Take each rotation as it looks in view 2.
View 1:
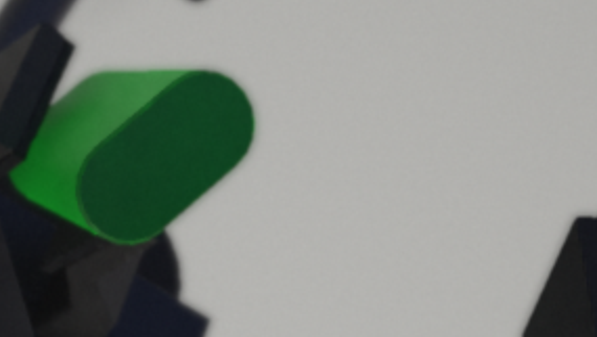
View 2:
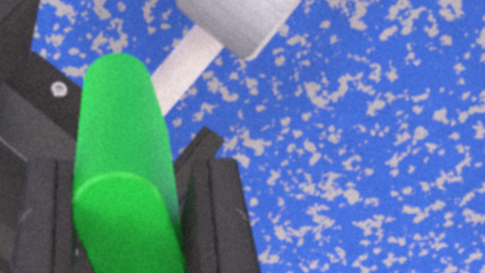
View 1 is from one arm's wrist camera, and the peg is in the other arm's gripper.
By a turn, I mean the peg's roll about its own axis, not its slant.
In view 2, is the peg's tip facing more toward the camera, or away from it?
away
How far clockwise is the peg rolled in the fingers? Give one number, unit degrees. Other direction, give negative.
-19
